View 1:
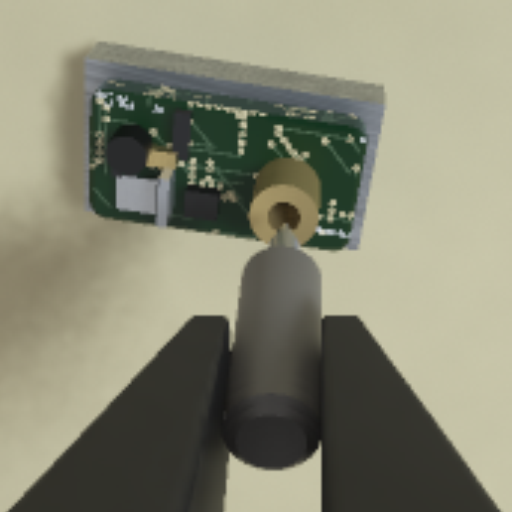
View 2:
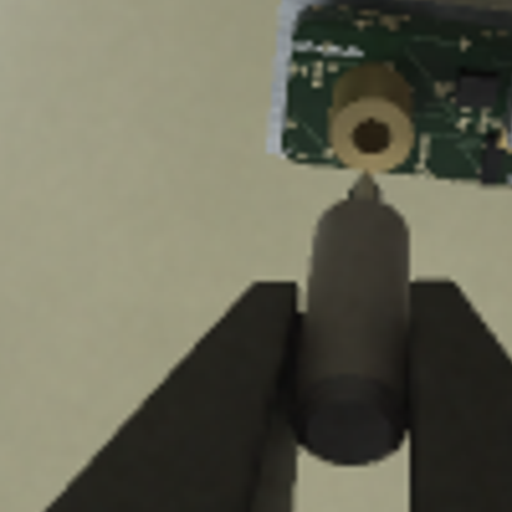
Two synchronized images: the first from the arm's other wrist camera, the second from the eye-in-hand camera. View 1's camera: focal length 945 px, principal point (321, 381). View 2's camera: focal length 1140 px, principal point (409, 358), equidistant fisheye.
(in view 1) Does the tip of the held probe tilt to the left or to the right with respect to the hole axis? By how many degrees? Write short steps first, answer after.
Tip at (285, 224)
50 mm back along its center line: (274, 391)
If it were straight, that would be at (264, 382)
The difference has a component of 11.7 px to the right
At about 7.16 px/mm, that's 11.7 / 7.16 = 1.6 mm
Its tail end leans asin(1.6 / 50) = 2° that way, so its tip points to the left
Answer: 2° left
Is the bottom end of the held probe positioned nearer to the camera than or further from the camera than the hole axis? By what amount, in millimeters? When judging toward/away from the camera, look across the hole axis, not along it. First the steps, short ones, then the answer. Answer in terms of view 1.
View 1: tip at (285, 224), hole at (283, 217)
View 2: tip at (366, 172), hole at (371, 136)
Let g be the gap along the axis, d the offset away from view 1's camera, and s the offset to the right in view 1
s ≈ 0.5 mm
In view 1 it looks 1.3 mm out along the axis: 0.43 g + 0.9 d = 1.3
In view 2 it looks 5.5 mm out along the axis: 0.46 g - 0.88 d - 0.11 s = 5.5
Solving: g = 7.8 mm, d = -2.3 mm
Answer: 2.3 mm nearer
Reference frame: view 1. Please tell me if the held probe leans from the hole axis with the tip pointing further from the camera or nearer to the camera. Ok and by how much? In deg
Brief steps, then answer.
Tip at (285, 224)
50 mm back along its center line: (274, 391)
If it were straight, that would be at (264, 382)
The difference has a component of 8.2 px further from the camera
At about 5.8 px/mm, that's 8.2 / 5.8 = 1.4 mm
Its tail end leans asin(1.4 / 50) = 2° that way, so its tip points nearer to the camera
Answer: 2° nearer
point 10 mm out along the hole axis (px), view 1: (280, 241)
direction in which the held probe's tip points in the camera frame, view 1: [0.00, -0.60, 0.80]
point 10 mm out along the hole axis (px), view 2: (371, 167)
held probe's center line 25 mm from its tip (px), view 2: (360, 258)
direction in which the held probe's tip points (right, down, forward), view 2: [0.00, -0.60, 0.80]
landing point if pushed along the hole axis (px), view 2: (366, 148)
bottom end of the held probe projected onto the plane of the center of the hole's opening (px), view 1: (287, 207)
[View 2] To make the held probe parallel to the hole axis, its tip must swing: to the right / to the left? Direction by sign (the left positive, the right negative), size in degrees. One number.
2
